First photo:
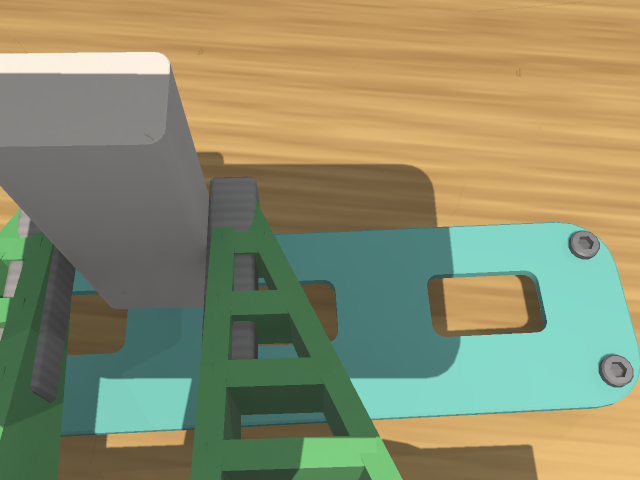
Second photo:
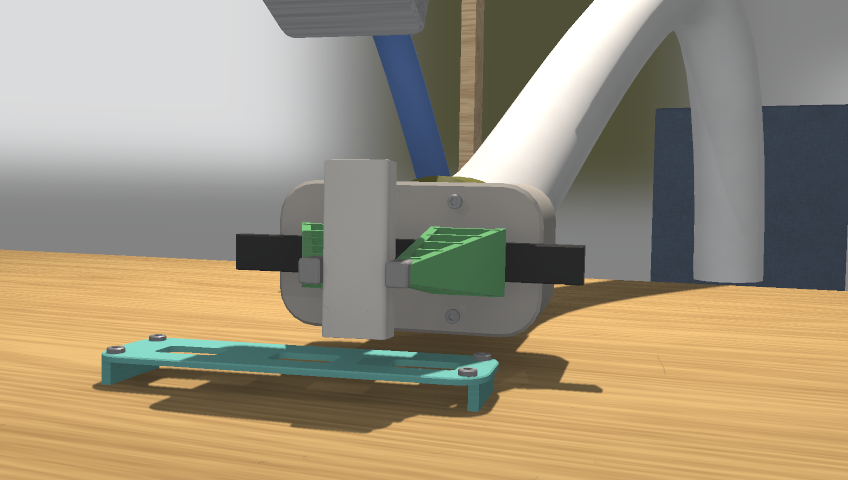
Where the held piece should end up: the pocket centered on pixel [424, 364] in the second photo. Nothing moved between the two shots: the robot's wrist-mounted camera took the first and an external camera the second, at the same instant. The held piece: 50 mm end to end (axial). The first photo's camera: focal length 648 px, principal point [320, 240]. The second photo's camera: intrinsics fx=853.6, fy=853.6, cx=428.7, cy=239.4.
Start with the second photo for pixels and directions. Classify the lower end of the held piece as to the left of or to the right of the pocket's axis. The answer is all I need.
left

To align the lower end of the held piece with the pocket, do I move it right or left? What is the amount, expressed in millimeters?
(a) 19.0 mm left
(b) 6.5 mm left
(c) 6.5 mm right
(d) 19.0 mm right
d

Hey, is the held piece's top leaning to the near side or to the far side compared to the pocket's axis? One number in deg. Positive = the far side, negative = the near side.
+3

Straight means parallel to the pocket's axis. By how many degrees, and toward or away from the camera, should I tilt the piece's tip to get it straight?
3 degrees, away from the camera.

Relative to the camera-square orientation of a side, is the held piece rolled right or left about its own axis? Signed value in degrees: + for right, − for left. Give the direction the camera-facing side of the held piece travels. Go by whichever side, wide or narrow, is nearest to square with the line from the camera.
-19

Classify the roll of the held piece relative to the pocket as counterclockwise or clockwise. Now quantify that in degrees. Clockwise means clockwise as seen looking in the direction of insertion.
clockwise, 1°
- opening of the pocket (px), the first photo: [68, 322]
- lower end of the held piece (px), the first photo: [167, 277]
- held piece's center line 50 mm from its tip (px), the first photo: [67, 98]
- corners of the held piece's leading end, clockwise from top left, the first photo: [112, 248], [226, 246], [224, 306], [106, 309]
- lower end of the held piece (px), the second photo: [358, 336]
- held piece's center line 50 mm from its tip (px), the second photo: [360, 161]
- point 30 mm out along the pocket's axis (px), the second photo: [425, 260]
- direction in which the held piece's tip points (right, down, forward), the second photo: [-0.01, 1.00, 0.00]
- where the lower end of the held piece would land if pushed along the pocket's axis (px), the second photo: [357, 363]
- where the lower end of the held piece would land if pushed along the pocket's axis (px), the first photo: [176, 294]
